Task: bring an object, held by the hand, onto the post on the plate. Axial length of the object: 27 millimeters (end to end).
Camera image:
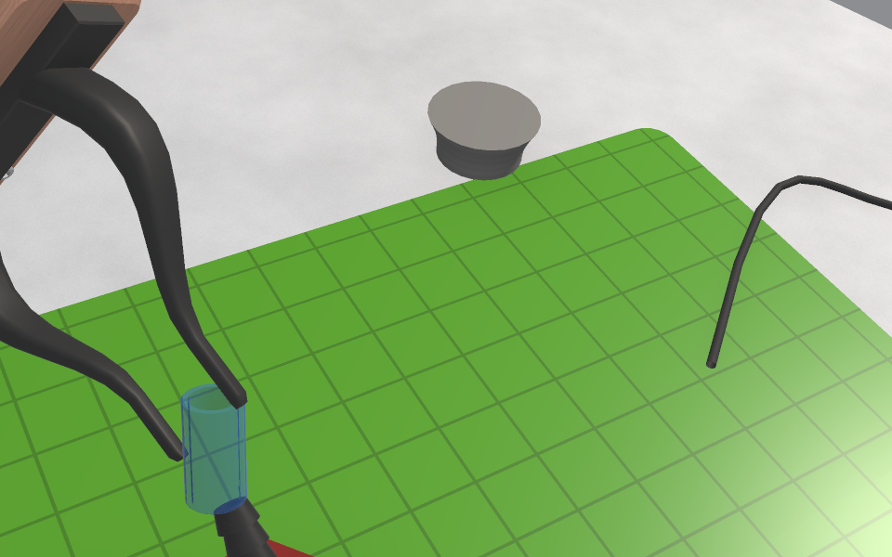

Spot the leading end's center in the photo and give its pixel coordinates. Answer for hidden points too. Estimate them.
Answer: (216, 497)

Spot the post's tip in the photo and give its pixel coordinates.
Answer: (230, 504)

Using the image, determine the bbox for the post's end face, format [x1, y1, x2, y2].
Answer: [213, 496, 246, 513]

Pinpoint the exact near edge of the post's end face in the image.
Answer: (231, 508)

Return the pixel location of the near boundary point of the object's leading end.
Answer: (219, 514)

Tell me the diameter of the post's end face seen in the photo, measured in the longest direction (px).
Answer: 36 px

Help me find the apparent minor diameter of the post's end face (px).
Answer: 8 px

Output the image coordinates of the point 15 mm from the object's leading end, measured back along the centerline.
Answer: (214, 442)

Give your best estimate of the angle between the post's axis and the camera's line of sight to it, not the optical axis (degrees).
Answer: 77°

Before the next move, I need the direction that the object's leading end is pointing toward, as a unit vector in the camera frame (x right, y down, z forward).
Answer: [-0.06, 0.93, 0.37]

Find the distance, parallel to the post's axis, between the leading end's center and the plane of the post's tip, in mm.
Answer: 3.5 mm

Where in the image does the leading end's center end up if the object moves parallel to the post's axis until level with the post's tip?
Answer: (222, 510)

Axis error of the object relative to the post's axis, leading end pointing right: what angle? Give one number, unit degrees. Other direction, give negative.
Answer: -18

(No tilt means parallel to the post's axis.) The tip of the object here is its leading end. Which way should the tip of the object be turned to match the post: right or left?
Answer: Right

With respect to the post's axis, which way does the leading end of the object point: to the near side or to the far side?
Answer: Far side

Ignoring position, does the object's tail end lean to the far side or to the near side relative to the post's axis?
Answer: Near side

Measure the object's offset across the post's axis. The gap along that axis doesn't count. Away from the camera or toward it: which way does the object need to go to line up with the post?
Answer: away
